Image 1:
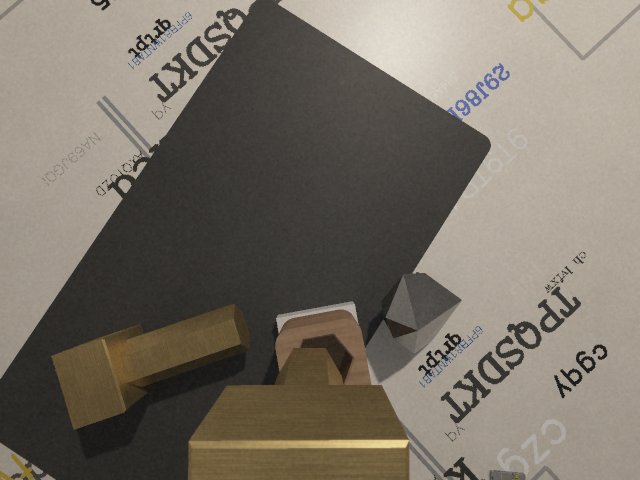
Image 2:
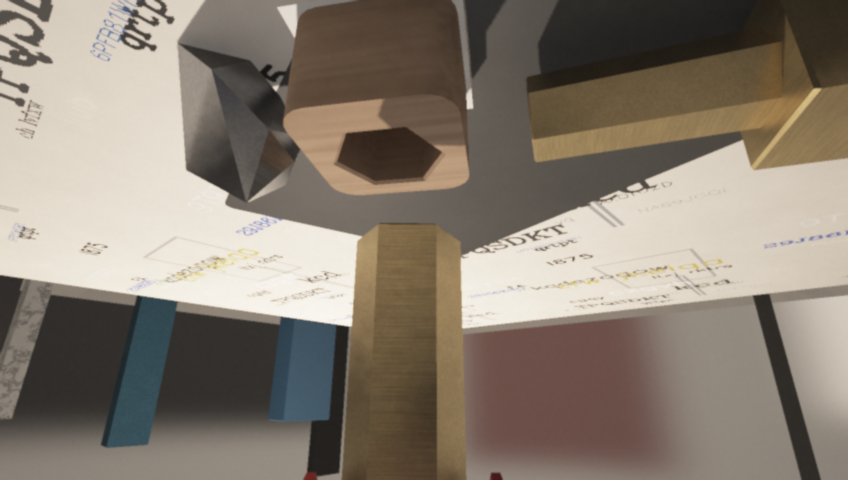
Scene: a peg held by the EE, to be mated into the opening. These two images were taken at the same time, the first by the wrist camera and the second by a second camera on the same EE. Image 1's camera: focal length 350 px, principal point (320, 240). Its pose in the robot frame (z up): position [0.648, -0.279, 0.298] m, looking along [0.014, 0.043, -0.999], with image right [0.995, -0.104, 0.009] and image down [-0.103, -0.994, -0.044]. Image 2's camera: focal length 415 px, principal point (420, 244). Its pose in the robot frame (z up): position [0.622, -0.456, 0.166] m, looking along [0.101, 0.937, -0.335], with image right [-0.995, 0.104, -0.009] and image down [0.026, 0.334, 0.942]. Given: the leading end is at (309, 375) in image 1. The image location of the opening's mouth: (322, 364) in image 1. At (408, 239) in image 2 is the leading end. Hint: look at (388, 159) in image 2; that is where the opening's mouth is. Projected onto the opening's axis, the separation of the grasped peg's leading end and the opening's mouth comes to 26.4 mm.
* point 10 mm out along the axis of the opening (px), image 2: (387, 187)
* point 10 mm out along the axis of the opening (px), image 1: (323, 370)
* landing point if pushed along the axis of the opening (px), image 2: (410, 164)
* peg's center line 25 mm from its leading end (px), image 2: (407, 321)
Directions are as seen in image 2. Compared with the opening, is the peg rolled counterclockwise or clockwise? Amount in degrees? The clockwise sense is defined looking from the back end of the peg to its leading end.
10 degrees clockwise
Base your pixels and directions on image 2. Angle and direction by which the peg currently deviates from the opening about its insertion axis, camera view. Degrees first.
10° clockwise
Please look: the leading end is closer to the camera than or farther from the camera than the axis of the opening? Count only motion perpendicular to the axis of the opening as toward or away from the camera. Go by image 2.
farther
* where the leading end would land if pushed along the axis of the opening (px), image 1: (310, 359)
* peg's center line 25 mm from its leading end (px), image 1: (308, 395)
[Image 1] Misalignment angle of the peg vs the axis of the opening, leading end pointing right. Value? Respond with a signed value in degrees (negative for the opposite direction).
0
